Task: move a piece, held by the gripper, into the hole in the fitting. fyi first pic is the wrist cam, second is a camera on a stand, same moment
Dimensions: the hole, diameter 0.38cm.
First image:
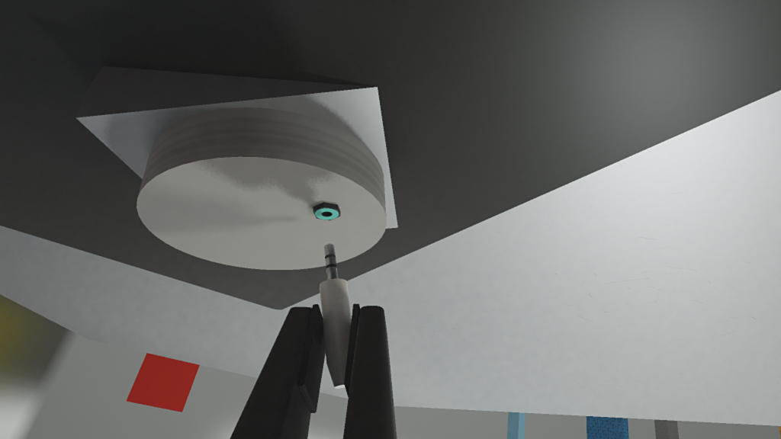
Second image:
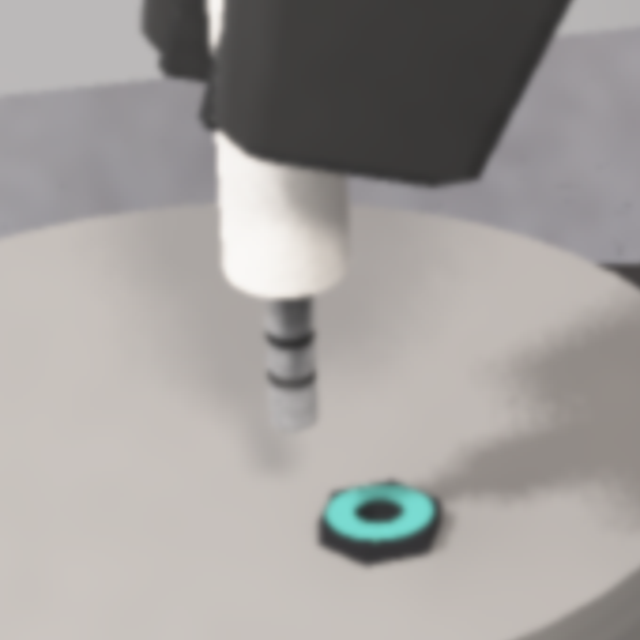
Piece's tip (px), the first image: (329, 245)
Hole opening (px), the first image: (326, 214)
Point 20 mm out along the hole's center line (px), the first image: (325, 269)
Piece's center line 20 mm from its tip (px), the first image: (335, 301)
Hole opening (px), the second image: (379, 511)
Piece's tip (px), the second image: (294, 423)
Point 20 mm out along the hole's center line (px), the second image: (366, 275)
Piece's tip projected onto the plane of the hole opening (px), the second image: (301, 524)
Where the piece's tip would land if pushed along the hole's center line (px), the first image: (329, 222)

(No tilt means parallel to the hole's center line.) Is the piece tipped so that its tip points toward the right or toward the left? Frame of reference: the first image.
Its tip points toward the left.

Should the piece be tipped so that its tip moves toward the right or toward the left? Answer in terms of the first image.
Its tip should move toward the right.

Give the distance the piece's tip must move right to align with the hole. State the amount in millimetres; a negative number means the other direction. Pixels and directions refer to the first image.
-1

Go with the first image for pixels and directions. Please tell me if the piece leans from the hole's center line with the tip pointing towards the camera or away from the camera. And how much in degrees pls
1 deg away

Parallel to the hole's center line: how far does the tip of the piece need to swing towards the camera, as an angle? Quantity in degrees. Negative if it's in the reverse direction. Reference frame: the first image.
1

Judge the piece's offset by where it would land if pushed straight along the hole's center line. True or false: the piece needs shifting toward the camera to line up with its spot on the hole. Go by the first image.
True

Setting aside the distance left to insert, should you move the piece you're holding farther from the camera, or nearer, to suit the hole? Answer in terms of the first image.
Nearer

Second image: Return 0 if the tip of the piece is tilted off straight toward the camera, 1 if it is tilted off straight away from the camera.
1

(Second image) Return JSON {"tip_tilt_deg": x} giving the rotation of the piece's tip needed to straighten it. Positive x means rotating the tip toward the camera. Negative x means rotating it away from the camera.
{"tip_tilt_deg": 6}
